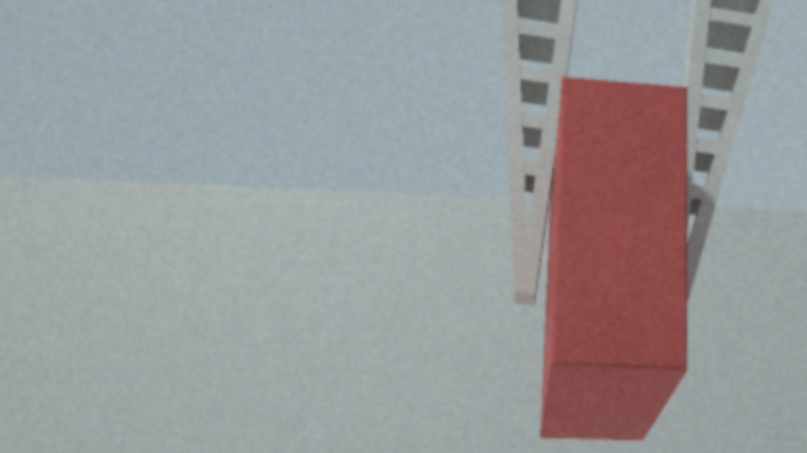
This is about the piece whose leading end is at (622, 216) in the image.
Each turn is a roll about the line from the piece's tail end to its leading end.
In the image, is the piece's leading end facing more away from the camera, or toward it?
toward
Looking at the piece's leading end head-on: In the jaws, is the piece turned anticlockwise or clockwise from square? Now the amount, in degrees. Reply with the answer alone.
anticlockwise, 5°
